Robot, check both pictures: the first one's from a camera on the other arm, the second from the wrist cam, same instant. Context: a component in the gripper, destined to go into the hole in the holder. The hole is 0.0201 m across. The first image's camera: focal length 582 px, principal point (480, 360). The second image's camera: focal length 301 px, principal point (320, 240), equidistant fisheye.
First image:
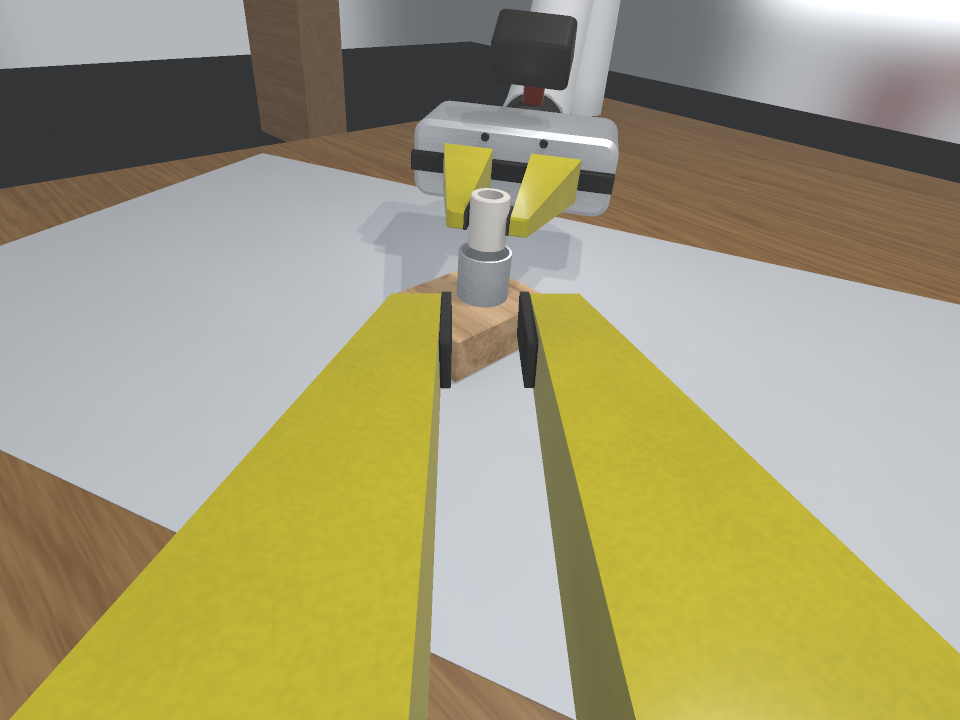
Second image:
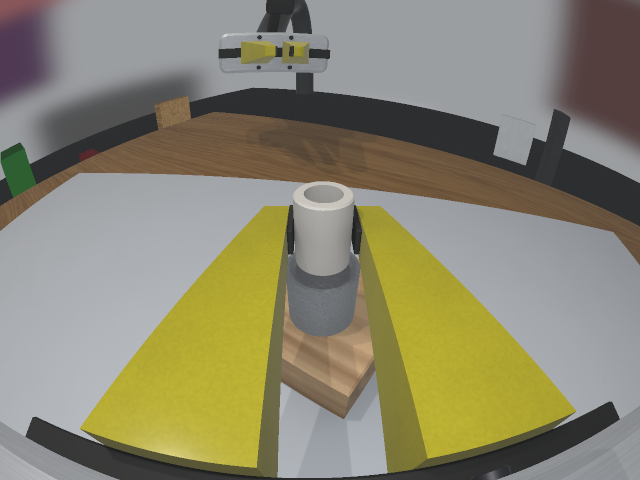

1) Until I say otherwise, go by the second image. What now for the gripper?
It's lined up and straight, so guide it straight in.
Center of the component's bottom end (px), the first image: (486, 243)
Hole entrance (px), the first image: (485, 250)
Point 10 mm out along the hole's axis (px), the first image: (486, 232)
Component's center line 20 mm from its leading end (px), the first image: (489, 204)
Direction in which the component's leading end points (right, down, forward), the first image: [-0.07, 0.81, 0.58]
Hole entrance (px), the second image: (323, 265)
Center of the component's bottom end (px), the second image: (322, 257)
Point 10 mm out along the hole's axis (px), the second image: (323, 242)
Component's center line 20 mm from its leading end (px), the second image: (323, 207)
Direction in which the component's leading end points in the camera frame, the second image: [-0.01, 0.81, 0.59]
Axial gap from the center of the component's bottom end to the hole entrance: 3.7 mm
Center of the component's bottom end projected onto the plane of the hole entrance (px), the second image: (322, 265)
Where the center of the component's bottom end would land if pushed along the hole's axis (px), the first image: (485, 250)
